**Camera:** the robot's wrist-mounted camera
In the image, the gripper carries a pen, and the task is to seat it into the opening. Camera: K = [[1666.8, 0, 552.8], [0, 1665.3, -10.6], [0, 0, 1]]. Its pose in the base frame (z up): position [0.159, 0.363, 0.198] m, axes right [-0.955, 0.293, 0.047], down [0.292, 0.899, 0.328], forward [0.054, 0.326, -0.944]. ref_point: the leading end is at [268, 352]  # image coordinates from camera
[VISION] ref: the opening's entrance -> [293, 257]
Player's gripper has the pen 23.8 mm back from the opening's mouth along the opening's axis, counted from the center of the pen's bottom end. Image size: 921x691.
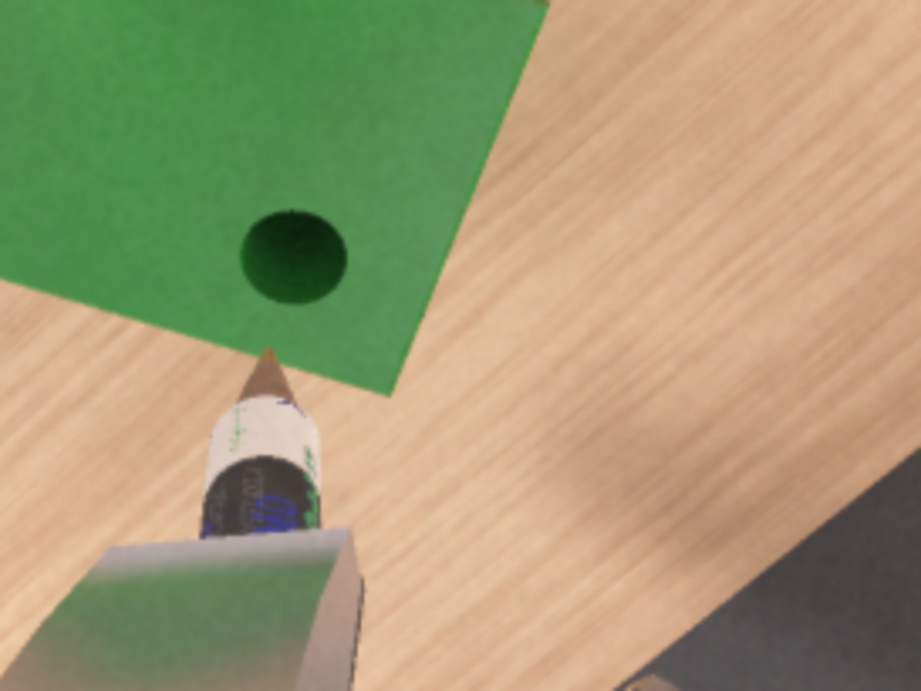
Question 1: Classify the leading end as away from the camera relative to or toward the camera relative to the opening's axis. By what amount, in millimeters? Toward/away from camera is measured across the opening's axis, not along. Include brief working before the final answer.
Leading end at [268, 352], opening at [293, 257]
Gap along the axis ≈ 23.8 mm
Pushed straight in, it lands at [290, 252]
Its miss has a component of 5.0 px toward the camera
Scale that way ≈ 7.01 px/mm
Offset = 5.0 / 7.01 = 0.7 mm
Answer: Toward, 0.7 mm
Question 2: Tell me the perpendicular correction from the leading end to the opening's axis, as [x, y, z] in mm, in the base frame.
[-0.2, 0.9, 0.0]
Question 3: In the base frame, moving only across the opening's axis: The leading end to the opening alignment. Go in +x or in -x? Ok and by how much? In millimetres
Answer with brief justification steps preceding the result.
Move right ≈ 0.6 mm, along [-0.86, 0.51, 0.00]
Move away from the camera ≈ 0.7 mm, along [0.51, 0.86, 0.00]
x: 0.6 × -0.86 + 0.7 × 0.51 = -0.2 mm
Answer: -x, 0.2 mm
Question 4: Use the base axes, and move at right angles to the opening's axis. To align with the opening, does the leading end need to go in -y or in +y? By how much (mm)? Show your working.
Move right ≈ 0.6 mm, along [-0.86, 0.51, 0.00]
Move away from the camera ≈ 0.7 mm, along [0.51, 0.86, 0.00]
y: 0.6 × 0.51 + 0.7 × 0.86 = 0.9 mm
Answer: +y, 0.9 mm
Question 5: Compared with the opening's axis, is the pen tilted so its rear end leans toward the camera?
Yes
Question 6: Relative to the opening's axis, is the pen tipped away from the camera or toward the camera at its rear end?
Toward
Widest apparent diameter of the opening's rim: 108 px
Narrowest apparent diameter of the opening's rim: 95 px
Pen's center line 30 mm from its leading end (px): [263, 478]
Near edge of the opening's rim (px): [303, 210]
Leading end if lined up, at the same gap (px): [272, 358]
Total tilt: 10°
